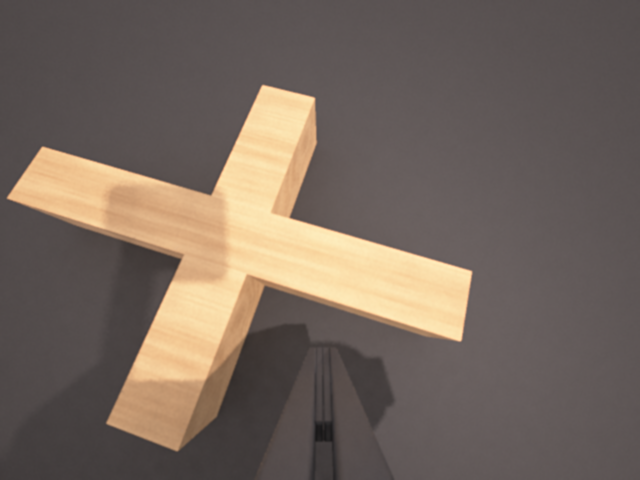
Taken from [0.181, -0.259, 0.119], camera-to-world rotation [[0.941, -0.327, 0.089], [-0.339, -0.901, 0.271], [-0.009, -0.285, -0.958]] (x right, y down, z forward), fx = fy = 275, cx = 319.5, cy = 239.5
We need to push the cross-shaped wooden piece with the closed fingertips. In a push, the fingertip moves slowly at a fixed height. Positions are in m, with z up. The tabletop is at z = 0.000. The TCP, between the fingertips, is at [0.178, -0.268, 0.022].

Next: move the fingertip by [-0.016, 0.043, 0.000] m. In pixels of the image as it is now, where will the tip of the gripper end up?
[241, 252]

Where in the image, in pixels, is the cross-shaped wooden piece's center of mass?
[240, 244]

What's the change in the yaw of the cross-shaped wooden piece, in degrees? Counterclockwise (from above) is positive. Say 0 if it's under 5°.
0
